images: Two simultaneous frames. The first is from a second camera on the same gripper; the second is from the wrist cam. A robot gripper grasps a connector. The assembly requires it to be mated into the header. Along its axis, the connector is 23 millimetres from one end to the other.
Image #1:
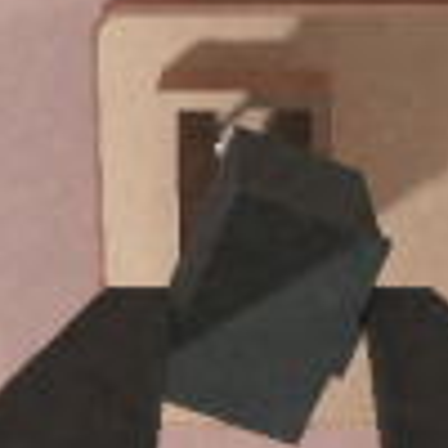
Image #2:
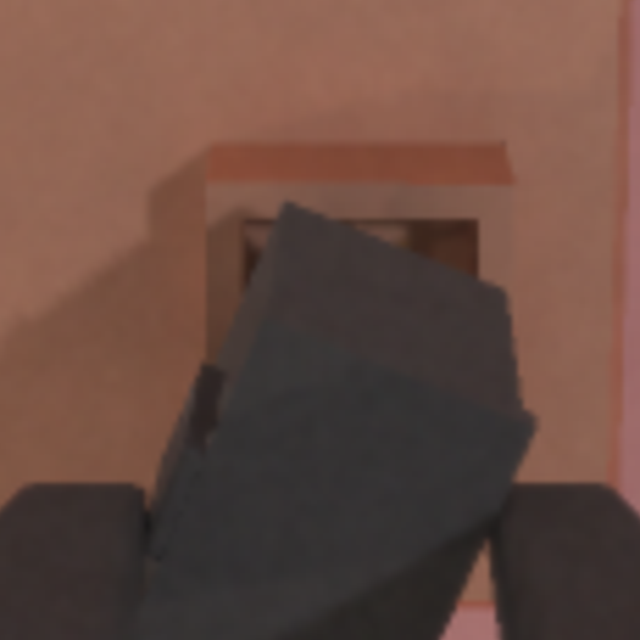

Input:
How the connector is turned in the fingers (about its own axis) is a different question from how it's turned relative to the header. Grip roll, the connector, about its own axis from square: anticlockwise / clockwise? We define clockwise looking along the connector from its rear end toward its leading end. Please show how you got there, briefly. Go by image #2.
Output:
Across its leading end, its midline runs from (219, 352) to (439, 441)
Square in the fingers, that would run from (210, 395) to (448, 398)
So it's rolled about 22° clockwise
Answer: Clockwise

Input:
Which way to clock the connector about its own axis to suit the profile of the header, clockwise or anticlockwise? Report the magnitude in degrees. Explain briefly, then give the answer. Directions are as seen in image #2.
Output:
Across its leading end, its midline runs from (219, 352) to (439, 441)
Matched to the header, that would run from (210, 395) to (448, 398)
So it's rolled about 22° clockwise
Answer: 22° anticlockwise

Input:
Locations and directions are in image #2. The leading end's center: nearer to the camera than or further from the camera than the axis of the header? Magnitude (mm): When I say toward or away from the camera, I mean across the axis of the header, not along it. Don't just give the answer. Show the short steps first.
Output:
Image #2: leading end at (329, 396), header at (359, 381)
Image #1: leading end at (261, 232), header at (244, 202)
Let g be the gap along the axis, d the offset away from image #2's camera, and s the offset to the right in image #2
s ≈ -1.9 mm
In image #2 it looks 0.8 mm out along the axis: 0.36 g + 0.93 d + 0.02 s = 0.8
In image #1 it looks 3.2 mm out along the axis: 0.34 g - 0.94 d + 0.07 s = 3.2
Solving: g = 5.9 mm, d = -1.4 mm
Answer: 1.4 mm nearer
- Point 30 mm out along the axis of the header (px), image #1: (239, 312)
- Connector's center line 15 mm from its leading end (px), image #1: (266, 287)
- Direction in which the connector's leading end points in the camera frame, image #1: [-0.03, -0.20, 0.98]
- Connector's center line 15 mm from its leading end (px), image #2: (321, 498)
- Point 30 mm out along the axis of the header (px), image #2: (368, 596)
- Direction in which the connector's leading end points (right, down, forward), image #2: [0.03, -0.20, 0.98]
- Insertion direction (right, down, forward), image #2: [0.00, -0.20, 0.98]
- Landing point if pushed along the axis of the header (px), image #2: (329, 361)
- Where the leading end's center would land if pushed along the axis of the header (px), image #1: (262, 213)

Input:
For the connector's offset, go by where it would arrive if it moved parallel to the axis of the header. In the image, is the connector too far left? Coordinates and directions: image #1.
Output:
No

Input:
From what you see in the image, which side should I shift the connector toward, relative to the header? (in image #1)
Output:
The left
